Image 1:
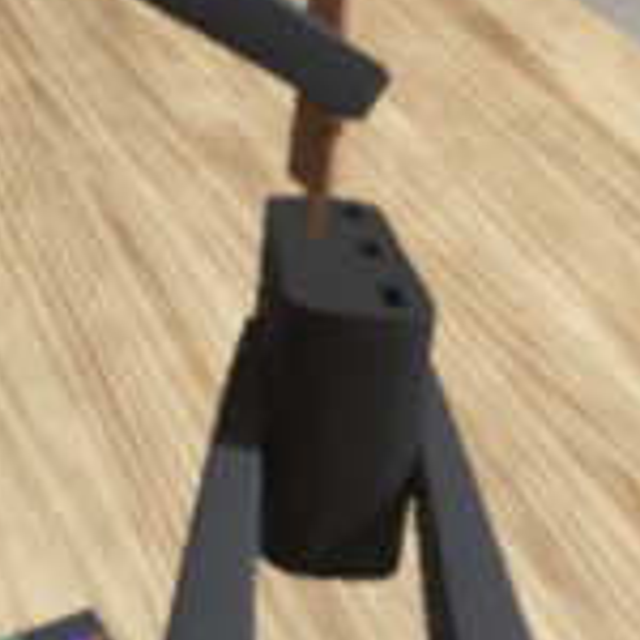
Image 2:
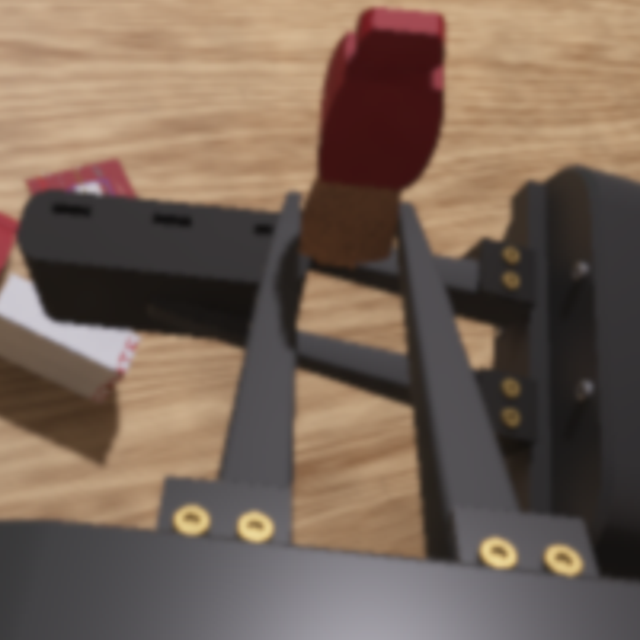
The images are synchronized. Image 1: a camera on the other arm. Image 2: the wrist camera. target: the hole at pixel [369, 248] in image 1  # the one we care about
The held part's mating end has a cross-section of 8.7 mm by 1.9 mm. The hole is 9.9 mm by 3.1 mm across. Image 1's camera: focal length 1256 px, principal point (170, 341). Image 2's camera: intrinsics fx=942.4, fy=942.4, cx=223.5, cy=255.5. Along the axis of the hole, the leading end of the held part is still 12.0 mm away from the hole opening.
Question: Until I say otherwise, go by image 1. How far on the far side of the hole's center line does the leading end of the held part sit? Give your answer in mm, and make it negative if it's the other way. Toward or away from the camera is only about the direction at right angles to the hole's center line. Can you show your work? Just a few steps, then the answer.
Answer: Image 1: tip at (312, 227), hole at (369, 248)
Image 2: tip at (336, 261), hole at (172, 220)
Let g be the gap along the axis, d the offset away from image 1's camera, and s the offset to the right in image 1
s ≈ -8.0 mm
In image 1 it looks 1.8 mm out along the axis: 0.97 g + 0.24 d = 1.8
In image 2 it looks 36.6 mm across the axis (right is positive): -0.95 d + 0.32 s = 36.6
Solving: g = 12.1 mm, d = -41.2 mm
Answer: -41.2

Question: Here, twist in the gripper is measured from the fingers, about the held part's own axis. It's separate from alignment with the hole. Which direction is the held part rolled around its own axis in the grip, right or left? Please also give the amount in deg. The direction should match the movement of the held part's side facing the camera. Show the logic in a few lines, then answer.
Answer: Across its tip, its midline runs from (304, 226) to (319, 227)
Square in the fingers, that would run from (304, 226) to (319, 227)
So it's rolled about 0°
Answer: 0°
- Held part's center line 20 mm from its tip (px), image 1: (328, 58)
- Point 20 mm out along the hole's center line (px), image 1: (385, 118)
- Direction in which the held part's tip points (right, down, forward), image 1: [-0.06, 0.94, 0.33]
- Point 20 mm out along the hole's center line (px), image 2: (169, 176)
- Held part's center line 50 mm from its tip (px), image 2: (372, 136)
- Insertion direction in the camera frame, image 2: [-0.01, 0.47, 0.88]
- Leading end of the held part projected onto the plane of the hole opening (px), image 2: (330, 284)
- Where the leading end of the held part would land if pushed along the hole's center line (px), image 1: (301, 321)
